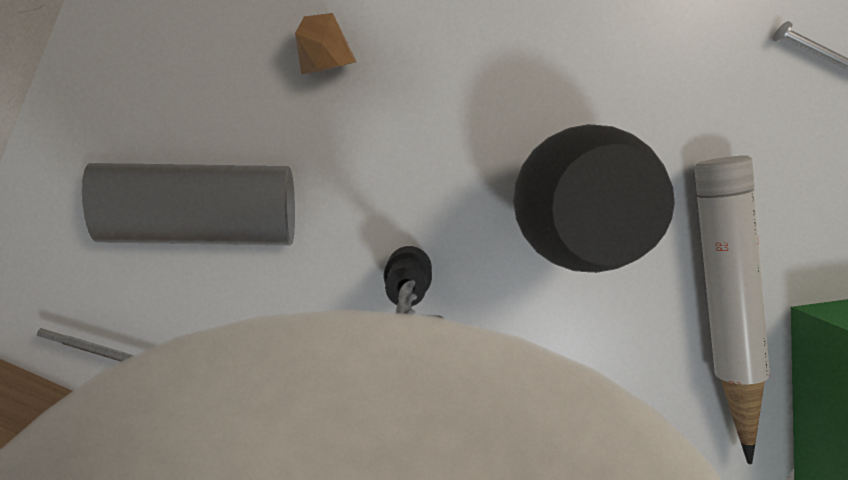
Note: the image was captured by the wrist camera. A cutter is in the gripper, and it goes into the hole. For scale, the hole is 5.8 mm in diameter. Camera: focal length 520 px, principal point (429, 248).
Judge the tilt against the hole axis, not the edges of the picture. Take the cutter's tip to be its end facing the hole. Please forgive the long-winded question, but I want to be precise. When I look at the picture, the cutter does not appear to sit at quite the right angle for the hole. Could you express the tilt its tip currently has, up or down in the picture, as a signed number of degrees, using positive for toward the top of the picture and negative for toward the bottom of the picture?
+3°
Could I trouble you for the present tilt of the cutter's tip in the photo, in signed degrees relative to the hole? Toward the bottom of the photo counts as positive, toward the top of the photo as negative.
-3°
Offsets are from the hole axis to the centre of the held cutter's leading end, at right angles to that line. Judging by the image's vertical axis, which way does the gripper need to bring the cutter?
Down
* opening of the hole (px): (405, 287)
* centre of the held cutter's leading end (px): (409, 287)
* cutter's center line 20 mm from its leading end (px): (406, 307)
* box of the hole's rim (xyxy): [397, 279, 414, 295]
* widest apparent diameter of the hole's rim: 17 px
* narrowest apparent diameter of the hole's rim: 17 px
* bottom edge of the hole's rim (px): (405, 295)
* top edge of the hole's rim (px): (405, 279)
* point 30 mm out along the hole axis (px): (400, 313)
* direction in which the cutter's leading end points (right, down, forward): [0.00, -0.22, 0.98]
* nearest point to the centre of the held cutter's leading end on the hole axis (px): (404, 292)
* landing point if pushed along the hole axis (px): (409, 282)
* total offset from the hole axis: 2 mm
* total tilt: 3°
